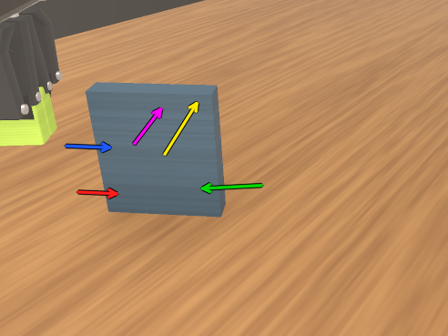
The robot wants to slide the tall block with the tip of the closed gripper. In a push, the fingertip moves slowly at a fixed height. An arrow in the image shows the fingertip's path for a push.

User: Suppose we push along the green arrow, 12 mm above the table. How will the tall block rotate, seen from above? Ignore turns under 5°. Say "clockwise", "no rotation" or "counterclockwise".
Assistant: no rotation

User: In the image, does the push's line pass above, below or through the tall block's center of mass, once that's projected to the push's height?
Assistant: Through it

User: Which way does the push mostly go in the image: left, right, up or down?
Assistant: left

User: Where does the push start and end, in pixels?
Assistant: From [261, 185] to [202, 188]
